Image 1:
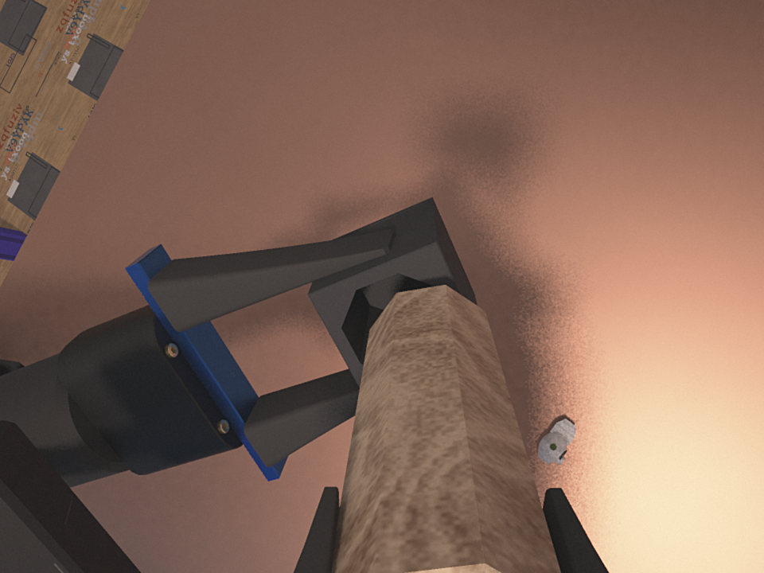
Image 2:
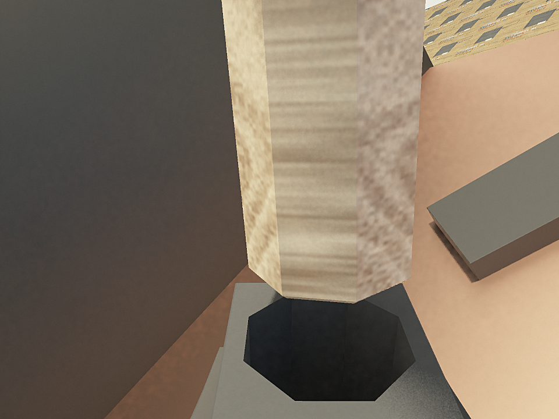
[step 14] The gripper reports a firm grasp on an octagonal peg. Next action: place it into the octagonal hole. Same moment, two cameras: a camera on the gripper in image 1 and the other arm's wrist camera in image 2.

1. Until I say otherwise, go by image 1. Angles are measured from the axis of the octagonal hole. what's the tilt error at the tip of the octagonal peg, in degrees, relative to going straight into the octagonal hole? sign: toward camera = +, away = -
-4°
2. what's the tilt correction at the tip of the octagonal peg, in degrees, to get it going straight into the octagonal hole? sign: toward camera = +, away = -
+4°
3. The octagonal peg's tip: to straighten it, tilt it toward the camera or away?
Toward, by 4°.
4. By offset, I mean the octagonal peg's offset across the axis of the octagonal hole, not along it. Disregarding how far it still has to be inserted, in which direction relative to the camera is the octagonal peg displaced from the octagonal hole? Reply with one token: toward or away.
toward
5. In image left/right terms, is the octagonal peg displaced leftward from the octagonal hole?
No
